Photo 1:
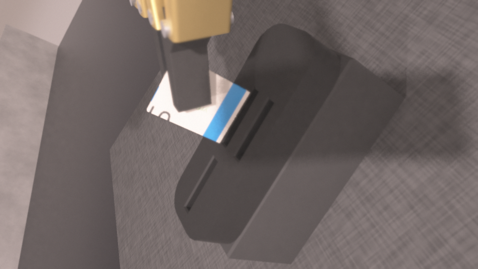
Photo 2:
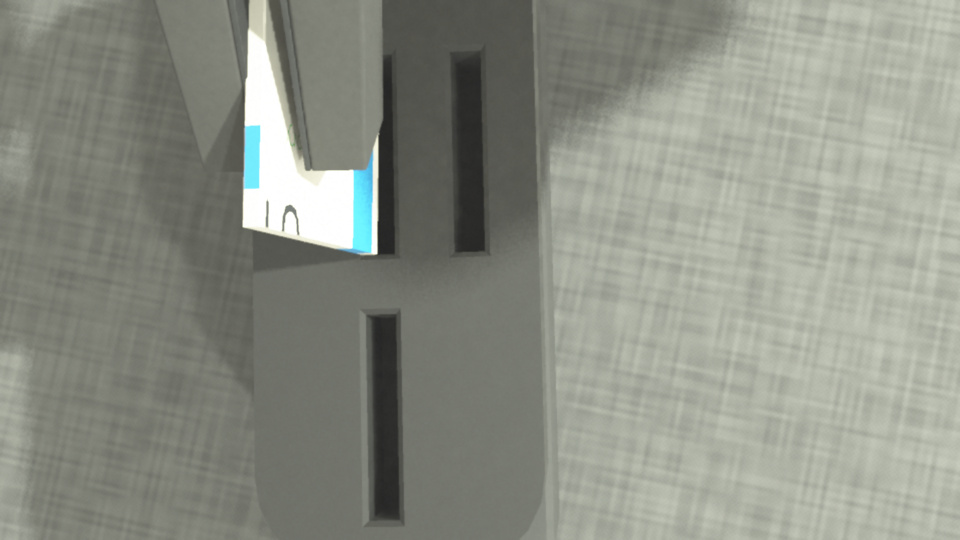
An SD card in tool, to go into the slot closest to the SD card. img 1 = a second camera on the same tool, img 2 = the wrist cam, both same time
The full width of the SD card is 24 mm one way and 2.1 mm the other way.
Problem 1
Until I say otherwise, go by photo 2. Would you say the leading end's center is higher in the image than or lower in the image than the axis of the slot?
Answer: lower
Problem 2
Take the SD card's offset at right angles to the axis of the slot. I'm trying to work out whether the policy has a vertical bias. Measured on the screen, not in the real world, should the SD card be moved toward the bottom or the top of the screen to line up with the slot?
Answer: Top
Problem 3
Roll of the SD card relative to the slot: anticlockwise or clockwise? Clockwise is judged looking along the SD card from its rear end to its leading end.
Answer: clockwise
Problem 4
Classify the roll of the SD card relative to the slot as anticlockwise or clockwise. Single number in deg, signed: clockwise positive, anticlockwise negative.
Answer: 1.6
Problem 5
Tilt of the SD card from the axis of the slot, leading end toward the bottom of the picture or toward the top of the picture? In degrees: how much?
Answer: down, 0.2°
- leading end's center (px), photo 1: [234, 117]
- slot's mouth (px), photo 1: [239, 117]
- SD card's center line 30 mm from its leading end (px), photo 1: [166, 84]
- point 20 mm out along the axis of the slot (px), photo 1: [199, 99]
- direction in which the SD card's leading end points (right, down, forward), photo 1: [0.81, 0.38, 0.44]
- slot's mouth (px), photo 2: [377, 153]
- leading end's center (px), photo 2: [370, 159]
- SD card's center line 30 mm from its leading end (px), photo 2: [262, 111]
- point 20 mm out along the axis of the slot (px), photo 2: [346, 122]
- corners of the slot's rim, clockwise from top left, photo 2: [360, 54], [390, 53], [394, 253], [363, 254]
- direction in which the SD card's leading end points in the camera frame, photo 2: [0.28, 0.07, 0.96]
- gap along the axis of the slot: 1.8 mm
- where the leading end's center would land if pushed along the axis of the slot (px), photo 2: [373, 161]
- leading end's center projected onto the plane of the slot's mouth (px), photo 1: [237, 118]
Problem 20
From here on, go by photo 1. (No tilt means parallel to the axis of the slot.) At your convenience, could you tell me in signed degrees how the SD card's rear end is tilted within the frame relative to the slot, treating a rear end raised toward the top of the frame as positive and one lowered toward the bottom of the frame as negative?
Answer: +2.7°
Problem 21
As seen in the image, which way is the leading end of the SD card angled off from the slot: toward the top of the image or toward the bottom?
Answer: bottom
